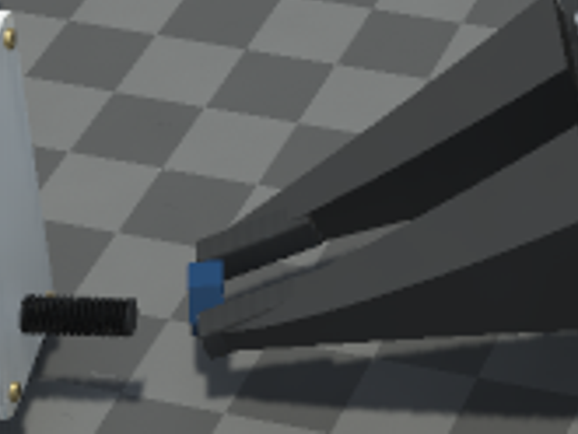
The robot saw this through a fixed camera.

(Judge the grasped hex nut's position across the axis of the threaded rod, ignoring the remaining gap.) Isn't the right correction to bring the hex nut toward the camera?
Yes

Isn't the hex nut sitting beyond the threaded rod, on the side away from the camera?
Yes

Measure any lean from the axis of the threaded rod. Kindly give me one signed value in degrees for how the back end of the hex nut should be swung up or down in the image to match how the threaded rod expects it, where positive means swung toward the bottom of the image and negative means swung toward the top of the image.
+7°

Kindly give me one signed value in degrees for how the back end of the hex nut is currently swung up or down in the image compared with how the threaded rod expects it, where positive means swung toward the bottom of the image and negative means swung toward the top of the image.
-7°

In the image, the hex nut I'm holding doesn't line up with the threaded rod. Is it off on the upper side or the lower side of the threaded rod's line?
upper

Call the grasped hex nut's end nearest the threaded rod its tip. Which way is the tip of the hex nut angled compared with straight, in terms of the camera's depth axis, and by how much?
Toward the camera, 12°

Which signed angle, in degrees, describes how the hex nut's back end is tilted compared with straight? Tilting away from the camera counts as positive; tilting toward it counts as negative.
+12°
